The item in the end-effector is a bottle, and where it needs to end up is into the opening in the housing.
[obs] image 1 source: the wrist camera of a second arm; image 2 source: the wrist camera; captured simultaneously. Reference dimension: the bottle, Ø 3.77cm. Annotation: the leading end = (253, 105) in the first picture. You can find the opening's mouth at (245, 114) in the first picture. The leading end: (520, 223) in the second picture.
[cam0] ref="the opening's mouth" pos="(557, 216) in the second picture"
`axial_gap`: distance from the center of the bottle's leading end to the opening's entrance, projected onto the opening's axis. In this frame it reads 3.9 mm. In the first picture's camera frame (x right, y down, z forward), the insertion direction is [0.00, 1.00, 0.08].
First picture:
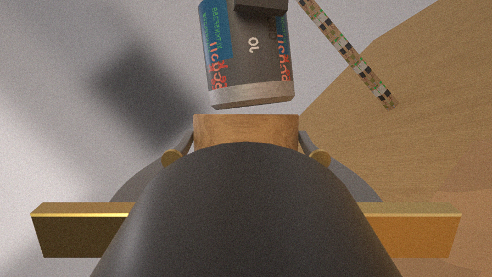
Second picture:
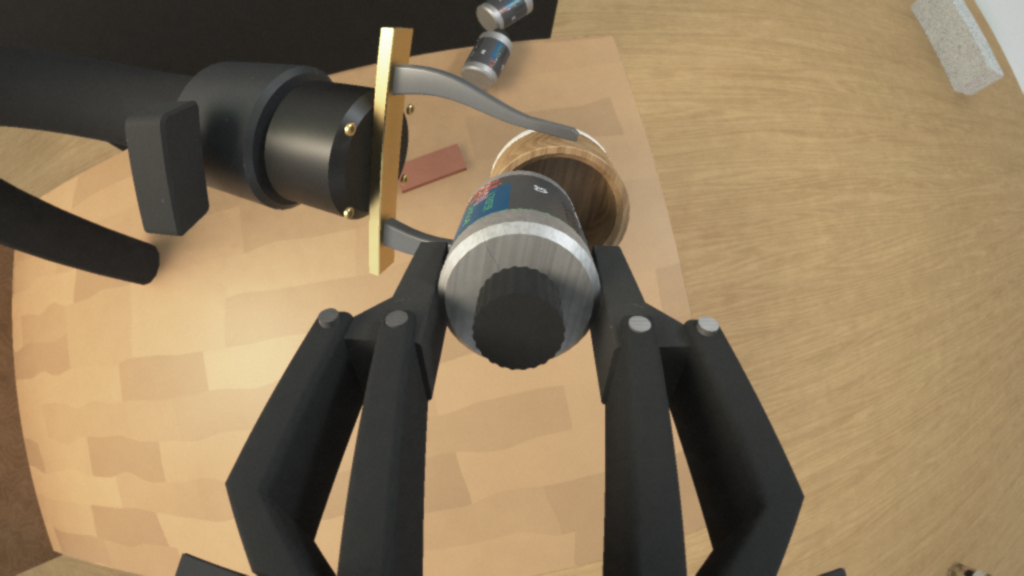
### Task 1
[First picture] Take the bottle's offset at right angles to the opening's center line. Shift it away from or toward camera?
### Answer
Away
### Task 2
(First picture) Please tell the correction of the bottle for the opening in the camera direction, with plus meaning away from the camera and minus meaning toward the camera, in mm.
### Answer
+12.6 mm
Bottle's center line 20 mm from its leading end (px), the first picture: (247, 60)
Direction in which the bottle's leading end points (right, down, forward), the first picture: [0.12, 0.99, 0.09]
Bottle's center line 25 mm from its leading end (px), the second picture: (519, 252)
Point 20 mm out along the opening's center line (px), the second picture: (562, 244)
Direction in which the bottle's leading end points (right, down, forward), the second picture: [0.00, -0.47, 0.88]
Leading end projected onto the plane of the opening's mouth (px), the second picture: (520, 218)
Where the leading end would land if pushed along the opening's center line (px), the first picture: (253, 114)
